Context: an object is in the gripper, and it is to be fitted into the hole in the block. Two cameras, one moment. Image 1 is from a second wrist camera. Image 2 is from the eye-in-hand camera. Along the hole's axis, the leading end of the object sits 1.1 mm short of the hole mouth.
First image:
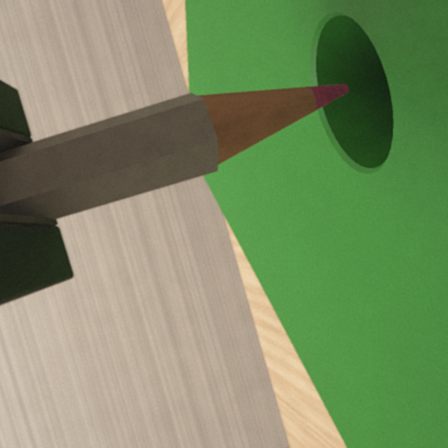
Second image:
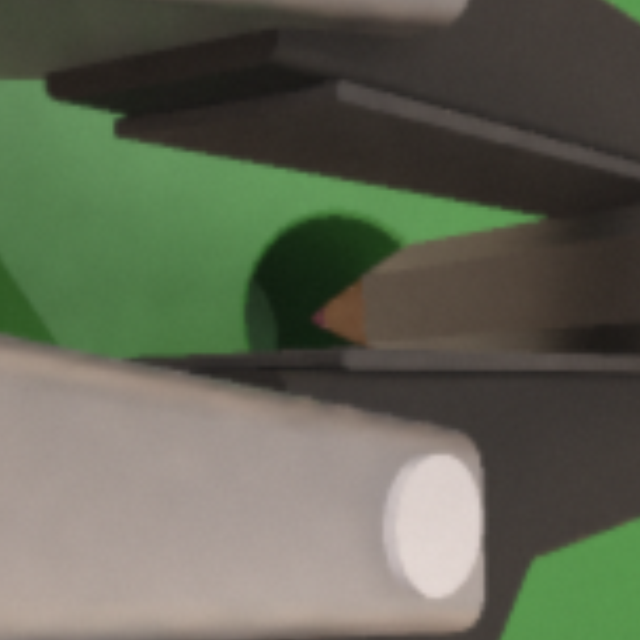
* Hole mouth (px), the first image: (347, 94)
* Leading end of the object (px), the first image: (346, 88)
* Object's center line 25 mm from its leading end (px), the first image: (93, 165)
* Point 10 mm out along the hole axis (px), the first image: (248, 125)
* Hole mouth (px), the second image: (345, 318)
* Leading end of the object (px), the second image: (319, 318)
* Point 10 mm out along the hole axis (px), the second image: (412, 310)
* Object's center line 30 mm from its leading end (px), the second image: (558, 292)
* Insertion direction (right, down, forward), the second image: [-0.61, 0.00, 0.80]
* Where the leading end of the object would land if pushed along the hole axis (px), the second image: (312, 319)
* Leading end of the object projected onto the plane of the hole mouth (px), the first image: (357, 84)

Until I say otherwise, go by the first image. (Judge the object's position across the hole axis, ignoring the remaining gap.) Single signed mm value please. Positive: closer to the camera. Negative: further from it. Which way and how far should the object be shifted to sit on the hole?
-2.6

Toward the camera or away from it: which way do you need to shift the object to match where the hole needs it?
Away

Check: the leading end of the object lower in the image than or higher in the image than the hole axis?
Higher

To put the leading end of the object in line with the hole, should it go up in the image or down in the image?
Down

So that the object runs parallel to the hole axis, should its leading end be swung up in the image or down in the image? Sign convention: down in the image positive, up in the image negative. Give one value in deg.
0

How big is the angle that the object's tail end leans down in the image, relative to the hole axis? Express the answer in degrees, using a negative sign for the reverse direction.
0
